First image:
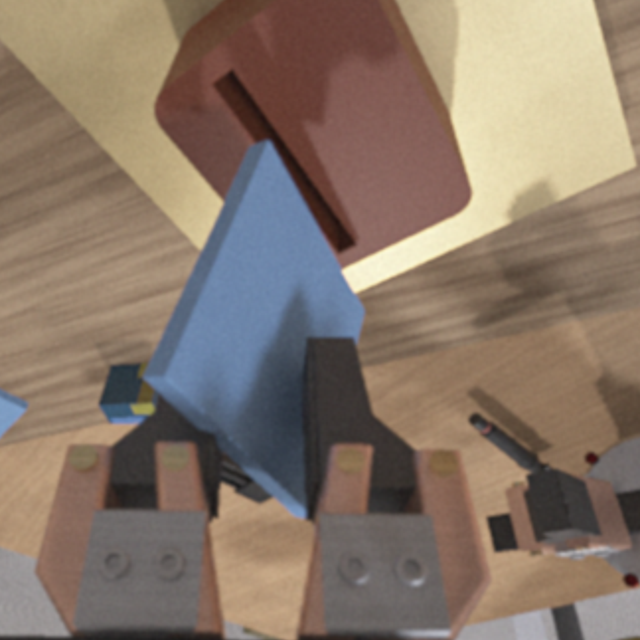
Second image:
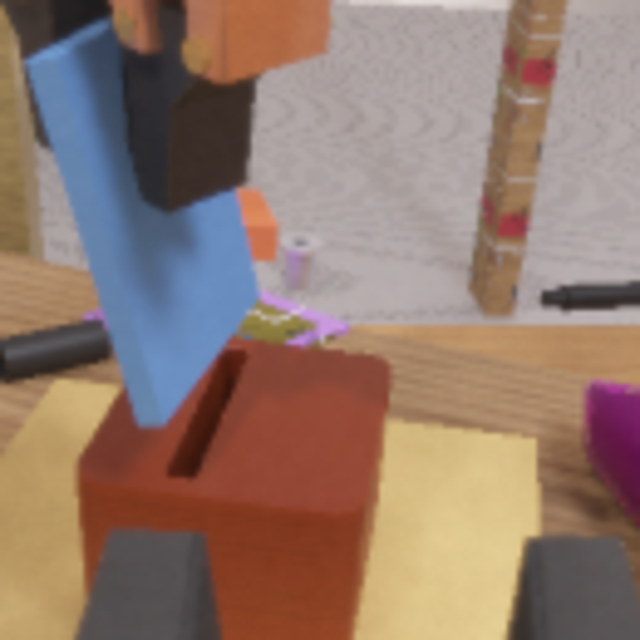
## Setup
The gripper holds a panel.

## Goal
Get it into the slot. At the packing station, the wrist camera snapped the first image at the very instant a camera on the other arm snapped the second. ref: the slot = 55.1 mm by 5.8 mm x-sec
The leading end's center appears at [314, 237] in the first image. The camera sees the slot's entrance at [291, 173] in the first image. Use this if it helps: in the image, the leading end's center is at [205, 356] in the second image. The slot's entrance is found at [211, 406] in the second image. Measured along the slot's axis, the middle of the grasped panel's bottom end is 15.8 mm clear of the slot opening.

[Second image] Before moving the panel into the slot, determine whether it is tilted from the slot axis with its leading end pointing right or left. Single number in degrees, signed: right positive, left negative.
14

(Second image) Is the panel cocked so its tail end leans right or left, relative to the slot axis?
left

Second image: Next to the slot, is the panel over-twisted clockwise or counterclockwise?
clockwise

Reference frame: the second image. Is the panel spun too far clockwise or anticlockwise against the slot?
clockwise

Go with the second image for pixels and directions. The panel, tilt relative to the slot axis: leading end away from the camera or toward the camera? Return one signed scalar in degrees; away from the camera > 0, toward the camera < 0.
-3

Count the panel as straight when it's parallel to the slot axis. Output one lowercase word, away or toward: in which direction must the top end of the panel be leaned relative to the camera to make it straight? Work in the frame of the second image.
toward

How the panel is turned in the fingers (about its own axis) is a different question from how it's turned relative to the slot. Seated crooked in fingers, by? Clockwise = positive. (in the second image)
-30°

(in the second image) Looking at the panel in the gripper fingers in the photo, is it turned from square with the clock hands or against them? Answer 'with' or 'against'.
against

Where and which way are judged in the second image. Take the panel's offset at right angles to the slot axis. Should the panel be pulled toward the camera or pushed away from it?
pushed
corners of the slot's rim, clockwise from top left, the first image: [211, 85], [232, 69], [356, 244], [338, 254]
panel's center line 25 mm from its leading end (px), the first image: [287, 319]
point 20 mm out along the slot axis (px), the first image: [287, 221]
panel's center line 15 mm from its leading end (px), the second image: [185, 279]
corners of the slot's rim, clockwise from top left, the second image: [224, 346], [250, 350], [194, 478], [163, 474]
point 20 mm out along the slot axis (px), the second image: [211, 313]
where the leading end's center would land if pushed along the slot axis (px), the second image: [205, 430]
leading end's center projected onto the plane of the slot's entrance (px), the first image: [315, 200]

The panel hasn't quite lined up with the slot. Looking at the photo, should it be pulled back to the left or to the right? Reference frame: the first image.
It should be pulled back to the left.

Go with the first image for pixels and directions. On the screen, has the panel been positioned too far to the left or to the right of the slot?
It has been positioned too far to the right.
